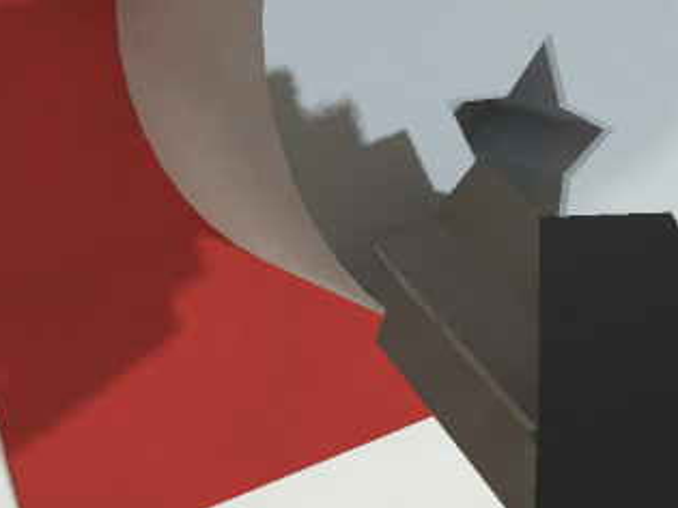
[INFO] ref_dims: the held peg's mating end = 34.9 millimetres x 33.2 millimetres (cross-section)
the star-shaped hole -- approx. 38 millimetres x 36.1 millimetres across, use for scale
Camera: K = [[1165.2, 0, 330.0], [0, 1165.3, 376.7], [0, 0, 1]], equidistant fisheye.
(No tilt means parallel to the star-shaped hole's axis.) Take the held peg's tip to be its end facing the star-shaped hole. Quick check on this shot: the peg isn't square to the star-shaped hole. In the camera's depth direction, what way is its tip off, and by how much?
Away from the camera, 3°
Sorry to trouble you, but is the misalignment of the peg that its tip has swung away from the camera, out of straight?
Yes
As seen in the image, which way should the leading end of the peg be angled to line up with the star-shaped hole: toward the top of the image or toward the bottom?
bottom
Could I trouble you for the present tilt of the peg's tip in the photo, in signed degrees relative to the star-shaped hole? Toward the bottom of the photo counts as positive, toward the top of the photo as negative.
-17°
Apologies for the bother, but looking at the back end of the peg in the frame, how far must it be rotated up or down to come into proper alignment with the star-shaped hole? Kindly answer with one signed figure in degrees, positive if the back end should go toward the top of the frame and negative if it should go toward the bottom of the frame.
+17°
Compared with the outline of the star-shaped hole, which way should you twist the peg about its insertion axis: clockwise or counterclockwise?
Twist it clockwise.
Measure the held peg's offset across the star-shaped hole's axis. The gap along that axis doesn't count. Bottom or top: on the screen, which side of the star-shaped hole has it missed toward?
bottom
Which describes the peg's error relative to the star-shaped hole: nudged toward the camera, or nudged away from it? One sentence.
It's nudged toward the camera.
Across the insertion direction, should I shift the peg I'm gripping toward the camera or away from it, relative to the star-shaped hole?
I should shift it away from the camera.
